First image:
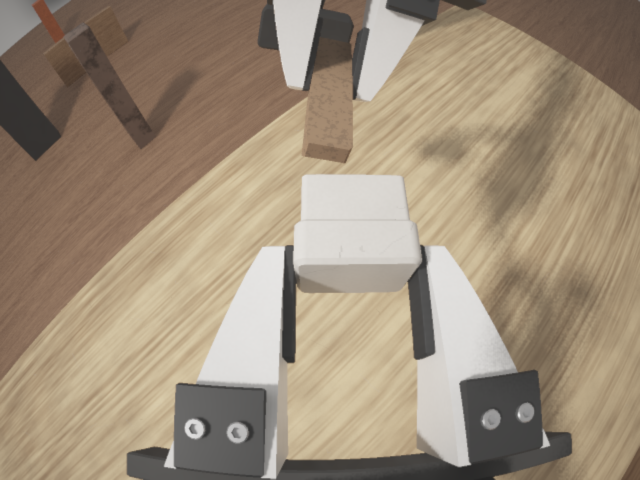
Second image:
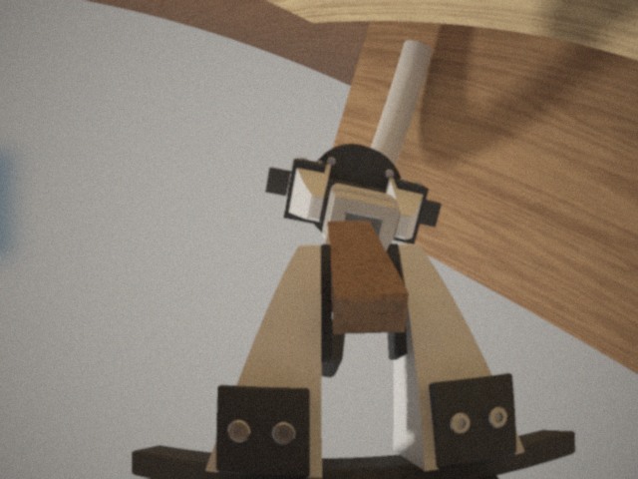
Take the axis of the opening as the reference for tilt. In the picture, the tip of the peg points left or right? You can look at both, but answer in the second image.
left
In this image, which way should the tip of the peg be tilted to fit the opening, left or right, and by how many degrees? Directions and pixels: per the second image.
Right, 3 degrees
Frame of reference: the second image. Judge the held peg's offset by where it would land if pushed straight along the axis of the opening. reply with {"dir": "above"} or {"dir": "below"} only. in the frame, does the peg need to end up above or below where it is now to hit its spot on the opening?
{"dir": "below"}
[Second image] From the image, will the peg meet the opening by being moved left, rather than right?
No
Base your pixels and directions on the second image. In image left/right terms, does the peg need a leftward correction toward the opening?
No
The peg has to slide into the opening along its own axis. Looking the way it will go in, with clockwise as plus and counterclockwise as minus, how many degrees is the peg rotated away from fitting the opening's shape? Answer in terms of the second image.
-11°
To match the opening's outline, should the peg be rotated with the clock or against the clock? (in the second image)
with
